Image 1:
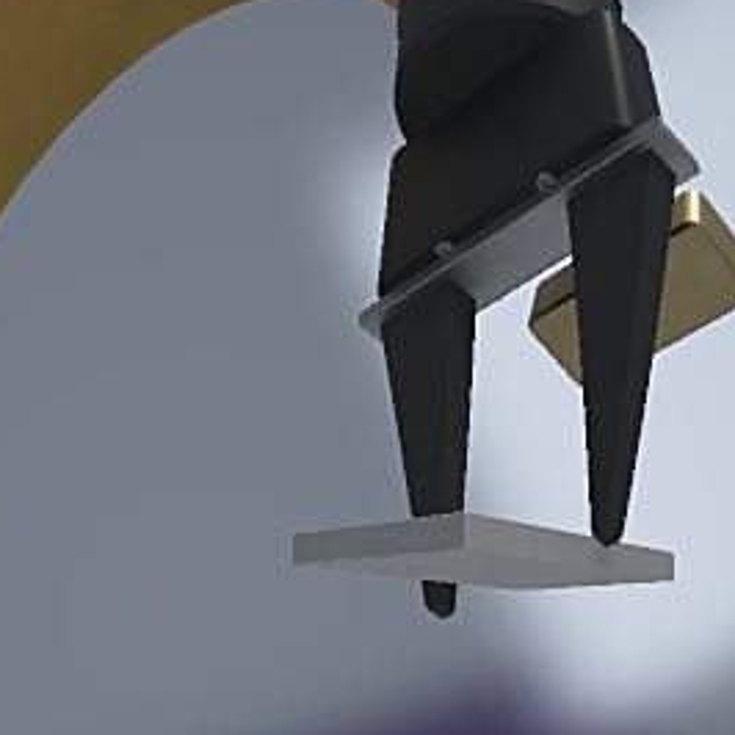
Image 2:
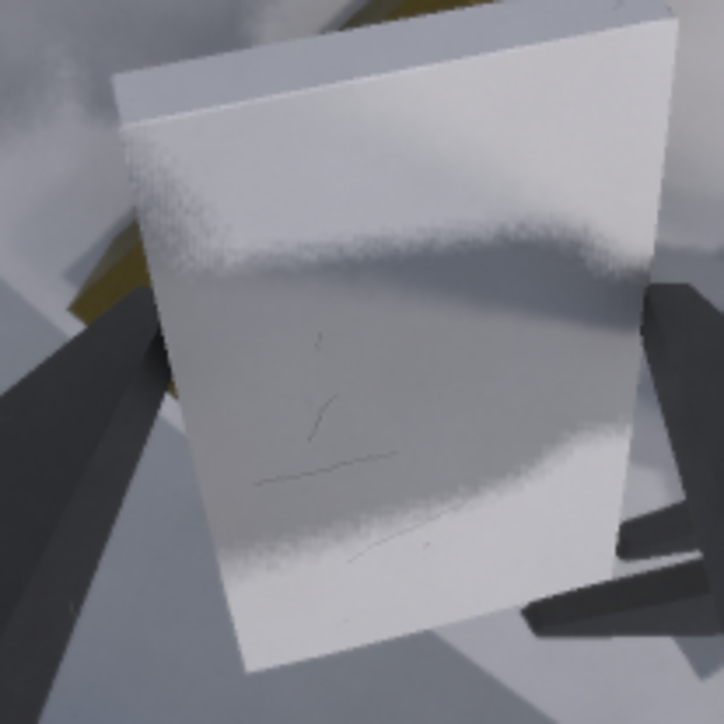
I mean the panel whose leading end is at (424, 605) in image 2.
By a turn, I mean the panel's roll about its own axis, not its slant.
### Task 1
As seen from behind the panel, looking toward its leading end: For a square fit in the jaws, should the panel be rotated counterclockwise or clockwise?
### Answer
Clockwise
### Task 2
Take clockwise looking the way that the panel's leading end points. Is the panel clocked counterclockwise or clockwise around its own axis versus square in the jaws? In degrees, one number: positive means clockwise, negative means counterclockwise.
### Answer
-16.7
